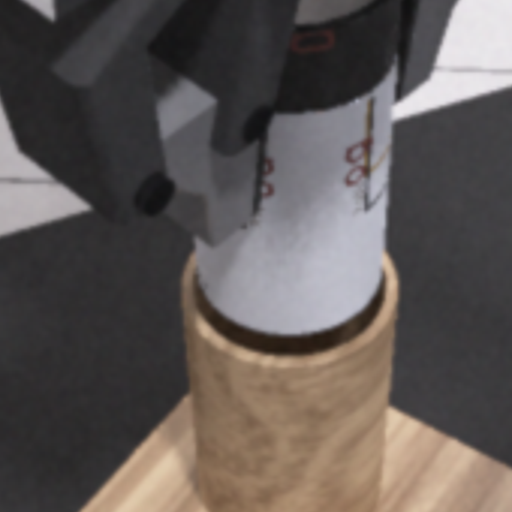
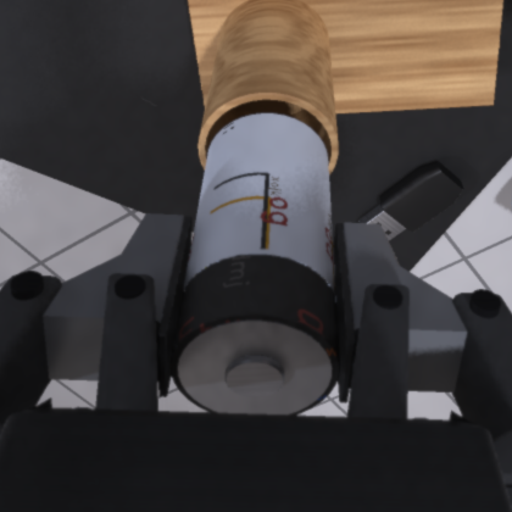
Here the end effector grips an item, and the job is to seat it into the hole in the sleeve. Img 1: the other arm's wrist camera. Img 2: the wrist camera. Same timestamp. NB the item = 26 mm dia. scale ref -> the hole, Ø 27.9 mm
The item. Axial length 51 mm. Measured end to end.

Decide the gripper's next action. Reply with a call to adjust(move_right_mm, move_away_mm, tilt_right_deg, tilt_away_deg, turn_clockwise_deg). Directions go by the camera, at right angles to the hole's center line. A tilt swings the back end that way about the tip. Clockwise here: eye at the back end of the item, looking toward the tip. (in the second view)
adjust(0.0, 0.0, 0, 0, 0)
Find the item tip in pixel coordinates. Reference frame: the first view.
(289, 266)
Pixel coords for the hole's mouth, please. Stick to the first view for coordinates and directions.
(289, 282)
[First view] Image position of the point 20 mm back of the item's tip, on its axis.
(289, 159)
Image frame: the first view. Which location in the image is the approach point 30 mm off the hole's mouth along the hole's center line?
(289, 120)
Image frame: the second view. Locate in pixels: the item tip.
(267, 161)
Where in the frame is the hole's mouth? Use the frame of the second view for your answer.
(268, 151)
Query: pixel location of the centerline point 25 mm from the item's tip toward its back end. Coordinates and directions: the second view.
(262, 249)
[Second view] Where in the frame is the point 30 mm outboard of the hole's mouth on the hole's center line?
(262, 256)
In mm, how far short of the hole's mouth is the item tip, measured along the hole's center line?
3.3 mm
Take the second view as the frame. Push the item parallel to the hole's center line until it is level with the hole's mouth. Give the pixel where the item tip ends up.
(268, 152)
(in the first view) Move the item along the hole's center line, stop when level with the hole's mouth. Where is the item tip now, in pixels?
(289, 282)
